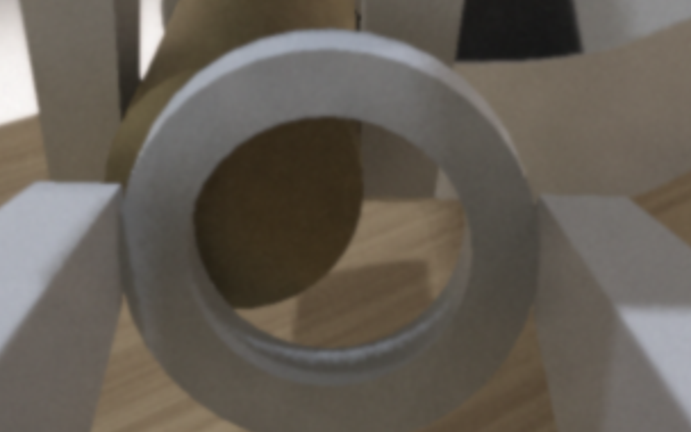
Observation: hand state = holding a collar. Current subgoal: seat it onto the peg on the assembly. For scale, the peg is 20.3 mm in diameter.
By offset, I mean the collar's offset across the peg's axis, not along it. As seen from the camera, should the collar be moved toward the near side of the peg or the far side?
near

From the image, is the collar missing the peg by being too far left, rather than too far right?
No

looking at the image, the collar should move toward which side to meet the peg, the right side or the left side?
the left side

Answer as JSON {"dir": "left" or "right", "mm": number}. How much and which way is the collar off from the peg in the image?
{"dir": "right", "mm": 7.6}
